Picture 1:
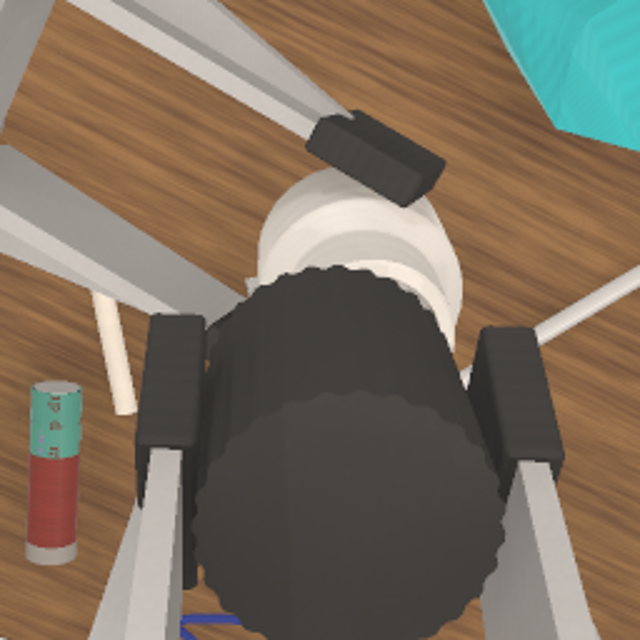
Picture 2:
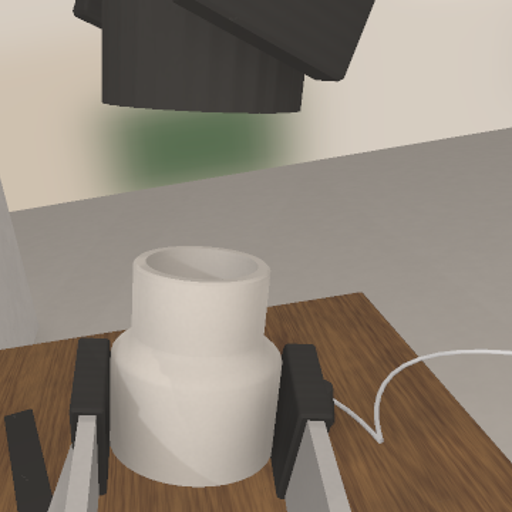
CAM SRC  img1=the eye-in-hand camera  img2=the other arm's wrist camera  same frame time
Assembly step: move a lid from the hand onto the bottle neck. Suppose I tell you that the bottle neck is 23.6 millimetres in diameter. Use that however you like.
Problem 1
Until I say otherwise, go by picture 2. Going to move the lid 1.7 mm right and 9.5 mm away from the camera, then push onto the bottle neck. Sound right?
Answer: Yes. It's already straight, so go ahead.
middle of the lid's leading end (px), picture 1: (329, 380)
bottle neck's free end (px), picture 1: (370, 341)
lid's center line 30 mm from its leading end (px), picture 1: (347, 524)
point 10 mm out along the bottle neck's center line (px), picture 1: (377, 372)
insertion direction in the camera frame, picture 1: [-0.01, -0.38, 0.92]
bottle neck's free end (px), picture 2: (201, 262)
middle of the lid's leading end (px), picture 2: (200, 106)
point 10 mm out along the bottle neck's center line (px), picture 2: (205, 204)
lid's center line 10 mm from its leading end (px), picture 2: (204, 29)
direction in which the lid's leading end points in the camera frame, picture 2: [-0.04, 0.92, 0.38]
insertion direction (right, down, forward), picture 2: [-0.04, 0.92, 0.38]
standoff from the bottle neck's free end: 25.7 mm
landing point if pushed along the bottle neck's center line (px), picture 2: (190, 278)
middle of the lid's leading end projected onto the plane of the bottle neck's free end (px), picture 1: (318, 297)
